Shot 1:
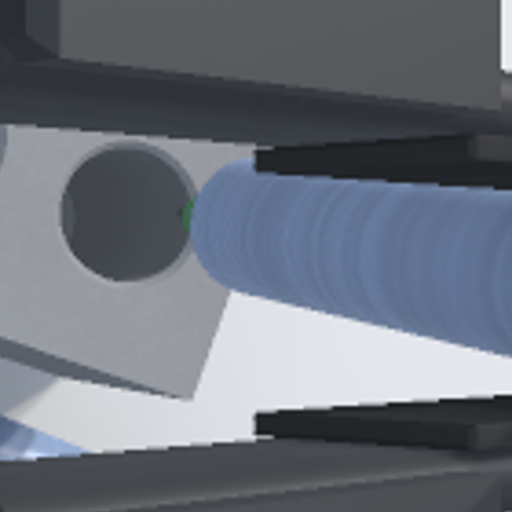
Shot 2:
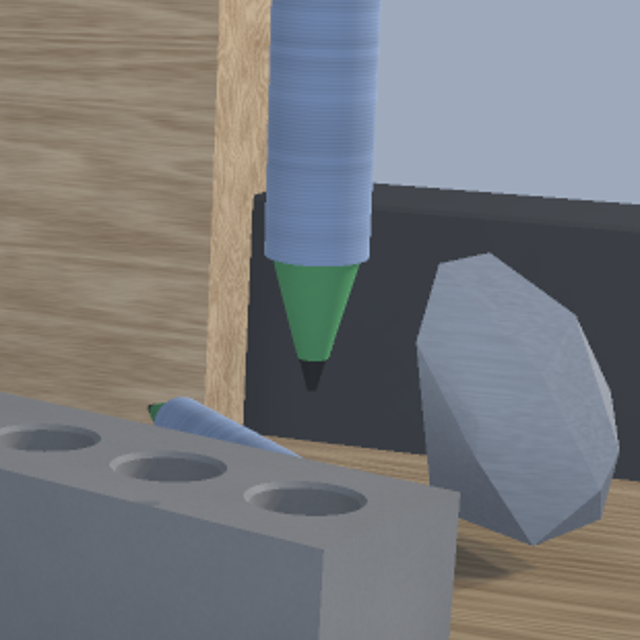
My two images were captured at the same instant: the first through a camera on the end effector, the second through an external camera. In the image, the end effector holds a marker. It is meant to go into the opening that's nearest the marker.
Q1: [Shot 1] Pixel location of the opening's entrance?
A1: (130,215)
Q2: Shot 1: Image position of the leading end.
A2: (183,213)
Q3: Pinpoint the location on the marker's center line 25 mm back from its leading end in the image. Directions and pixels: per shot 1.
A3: (282,230)
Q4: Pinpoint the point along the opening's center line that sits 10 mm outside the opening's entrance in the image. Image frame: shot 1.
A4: (163,214)
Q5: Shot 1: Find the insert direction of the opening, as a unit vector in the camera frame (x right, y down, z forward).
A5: [-0.63, -0.03, 0.77]
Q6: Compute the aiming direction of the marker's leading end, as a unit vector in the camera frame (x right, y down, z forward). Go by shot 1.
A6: [-0.63, -0.10, 0.77]
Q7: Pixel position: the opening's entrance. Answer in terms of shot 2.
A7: (305,497)
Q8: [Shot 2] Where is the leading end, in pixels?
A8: (311,390)
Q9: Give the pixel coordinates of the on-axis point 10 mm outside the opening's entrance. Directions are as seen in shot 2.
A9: (309,429)
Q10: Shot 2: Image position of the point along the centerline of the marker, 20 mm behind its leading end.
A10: (316,248)
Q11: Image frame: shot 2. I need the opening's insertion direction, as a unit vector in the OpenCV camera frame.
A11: [-0.05, 0.97, 0.25]
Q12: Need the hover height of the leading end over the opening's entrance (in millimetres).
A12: 15.5 mm
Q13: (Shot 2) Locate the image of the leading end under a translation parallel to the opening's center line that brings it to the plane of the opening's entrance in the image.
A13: (306,497)
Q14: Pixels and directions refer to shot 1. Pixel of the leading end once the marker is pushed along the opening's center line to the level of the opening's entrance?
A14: (130,214)
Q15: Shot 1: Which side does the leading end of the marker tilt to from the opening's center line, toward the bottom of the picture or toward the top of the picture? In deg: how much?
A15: up, 4 degrees
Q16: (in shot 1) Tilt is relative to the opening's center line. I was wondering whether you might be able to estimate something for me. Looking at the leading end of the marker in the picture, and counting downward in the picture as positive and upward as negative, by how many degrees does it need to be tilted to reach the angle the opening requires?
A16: +4°
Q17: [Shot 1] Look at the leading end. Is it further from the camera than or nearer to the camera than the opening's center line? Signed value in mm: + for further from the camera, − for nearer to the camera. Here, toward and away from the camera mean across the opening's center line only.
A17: 0.1
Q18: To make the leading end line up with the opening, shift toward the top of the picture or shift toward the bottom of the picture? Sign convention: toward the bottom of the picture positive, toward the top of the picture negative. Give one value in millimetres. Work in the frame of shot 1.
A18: 0.0
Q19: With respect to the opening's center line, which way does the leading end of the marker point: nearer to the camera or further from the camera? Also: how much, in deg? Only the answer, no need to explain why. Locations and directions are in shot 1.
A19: 0 degrees
